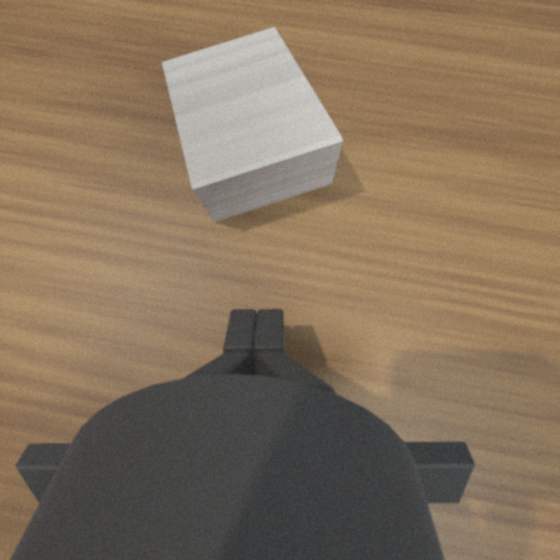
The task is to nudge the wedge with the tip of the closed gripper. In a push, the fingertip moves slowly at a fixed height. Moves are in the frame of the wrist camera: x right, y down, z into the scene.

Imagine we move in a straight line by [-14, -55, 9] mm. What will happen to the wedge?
It slides, and turns clockwise by about 20° (seen from above).

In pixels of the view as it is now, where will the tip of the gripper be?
[220, 169]
